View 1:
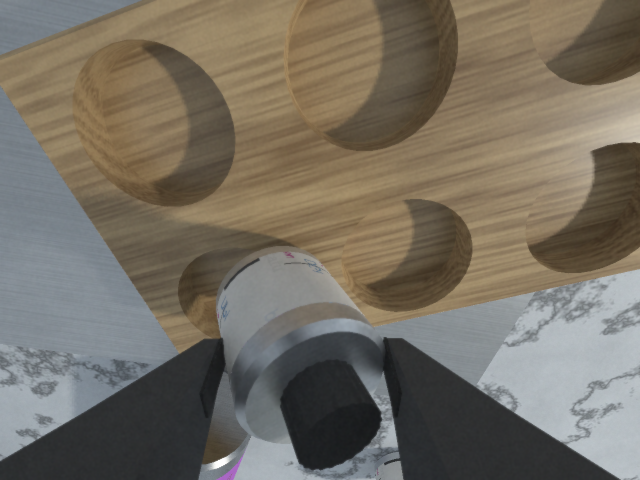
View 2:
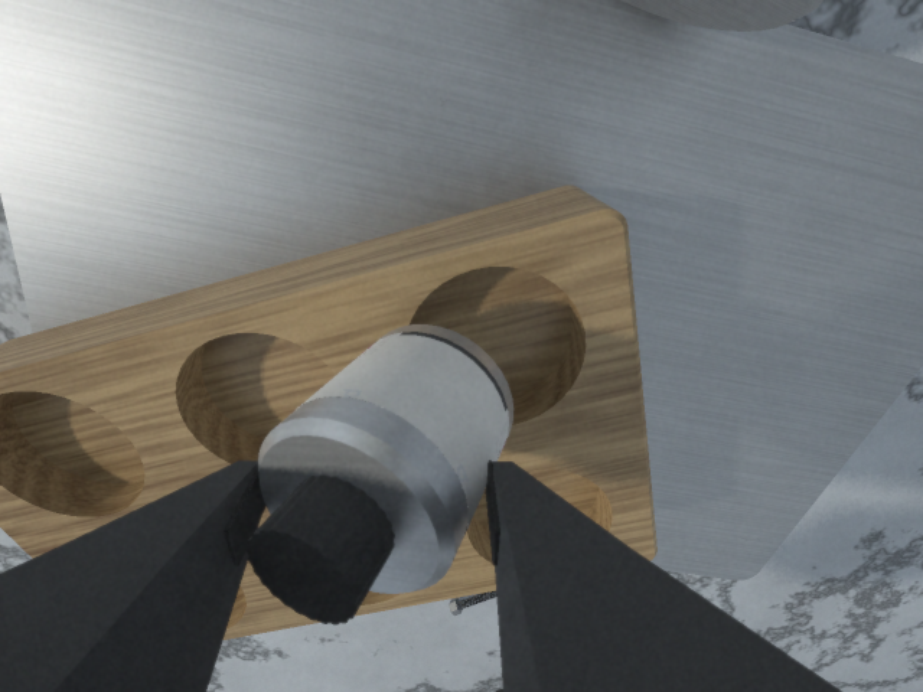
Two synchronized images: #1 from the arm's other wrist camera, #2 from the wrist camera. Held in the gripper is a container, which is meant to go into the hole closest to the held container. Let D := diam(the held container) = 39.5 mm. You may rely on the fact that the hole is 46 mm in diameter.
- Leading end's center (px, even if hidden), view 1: (273, 294)
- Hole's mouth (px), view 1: (239, 300)
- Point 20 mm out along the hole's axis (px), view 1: (226, 339)
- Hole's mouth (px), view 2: (494, 354)
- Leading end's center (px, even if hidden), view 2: (438, 394)
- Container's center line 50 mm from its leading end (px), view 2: (316, 557)
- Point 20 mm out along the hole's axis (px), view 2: (503, 398)
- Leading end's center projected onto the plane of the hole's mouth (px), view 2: (438, 380)
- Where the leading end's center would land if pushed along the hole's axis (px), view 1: (275, 283)
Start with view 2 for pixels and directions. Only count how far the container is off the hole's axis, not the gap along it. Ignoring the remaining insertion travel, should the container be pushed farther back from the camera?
No.
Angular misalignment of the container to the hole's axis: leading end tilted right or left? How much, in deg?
Right, 22°
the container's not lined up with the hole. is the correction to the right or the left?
to the right
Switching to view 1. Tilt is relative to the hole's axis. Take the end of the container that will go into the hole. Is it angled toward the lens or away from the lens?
Away from the lens
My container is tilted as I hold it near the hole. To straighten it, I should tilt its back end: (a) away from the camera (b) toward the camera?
a
